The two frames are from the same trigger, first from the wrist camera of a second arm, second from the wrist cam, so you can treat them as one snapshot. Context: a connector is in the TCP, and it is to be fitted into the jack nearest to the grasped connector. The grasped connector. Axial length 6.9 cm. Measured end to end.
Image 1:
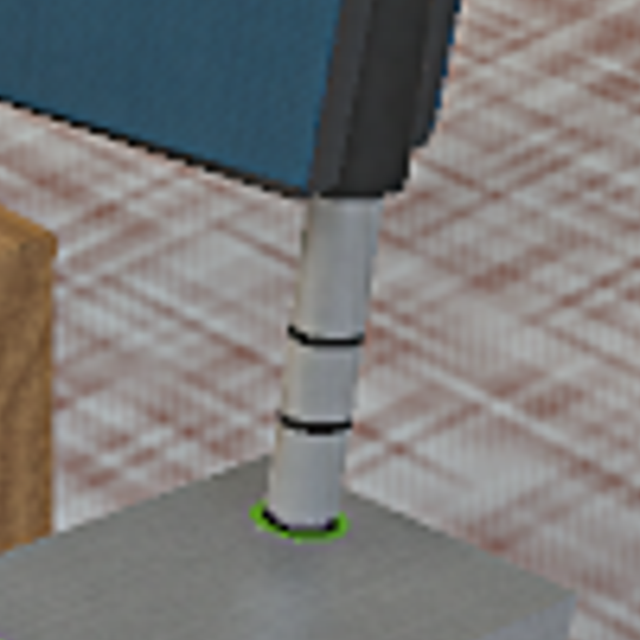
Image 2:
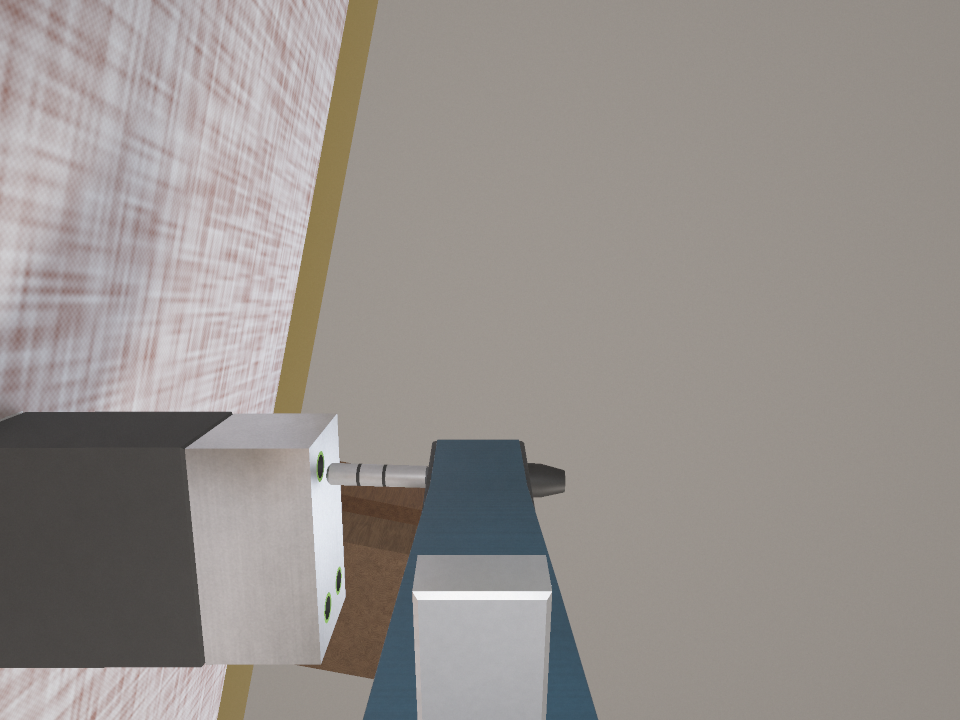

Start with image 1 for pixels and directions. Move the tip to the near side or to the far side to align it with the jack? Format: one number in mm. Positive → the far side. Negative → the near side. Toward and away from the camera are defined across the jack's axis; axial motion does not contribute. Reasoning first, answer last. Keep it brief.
Image 1: tip at (300, 519), jack at (299, 519)
Image 2: tip at (328, 473), jack at (320, 466)
Let g be the gap along the axis, d the offset away from image 1's camera, and s the offset to the right in image 1
s ≈ 0.1 mm
In image 1 it looks 0.1 mm out along the axis: 0.92 g + 0.4 d = 0.1
In image 2 it looks 2.4 mm out along the axis: 0.97 g - 0.2 d + 0.14 s = 2.4
Solving: g = 1.7 mm, d = -3.7 mm
=> 3.7
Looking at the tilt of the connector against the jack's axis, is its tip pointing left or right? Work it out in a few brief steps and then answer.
Tip at (300, 519)
30 mm back along its center line: (348, 178)
If it were straight, that would be at (367, 184)
The difference has a component of 19.9 px left
At about 12.15 px/mm, that's 19.9 / 12.15 = 1.6 mm
Its back end leans asin(1.6 / 30) = 3° that way, so its tip points right
=> right
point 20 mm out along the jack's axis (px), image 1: (342, 303)
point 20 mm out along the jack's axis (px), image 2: (389, 466)
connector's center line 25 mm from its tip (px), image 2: (412, 476)
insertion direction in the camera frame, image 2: [-1.00, 0.00, 0.00]
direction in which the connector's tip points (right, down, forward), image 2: [-1.00, -0.02, 0.05]
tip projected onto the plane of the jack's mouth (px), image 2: (322, 473)
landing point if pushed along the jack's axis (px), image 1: (297, 536)
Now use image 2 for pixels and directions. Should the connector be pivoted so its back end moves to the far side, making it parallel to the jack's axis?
yes
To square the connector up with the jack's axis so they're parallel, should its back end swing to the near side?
no
